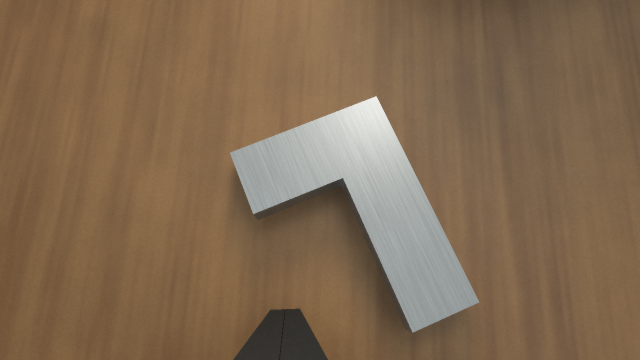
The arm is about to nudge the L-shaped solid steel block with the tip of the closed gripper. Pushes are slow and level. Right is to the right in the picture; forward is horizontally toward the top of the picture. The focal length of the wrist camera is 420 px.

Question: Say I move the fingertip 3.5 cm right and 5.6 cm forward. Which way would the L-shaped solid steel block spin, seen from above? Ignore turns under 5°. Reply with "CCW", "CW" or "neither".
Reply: CCW

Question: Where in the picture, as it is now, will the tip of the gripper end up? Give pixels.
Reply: (392, 147)
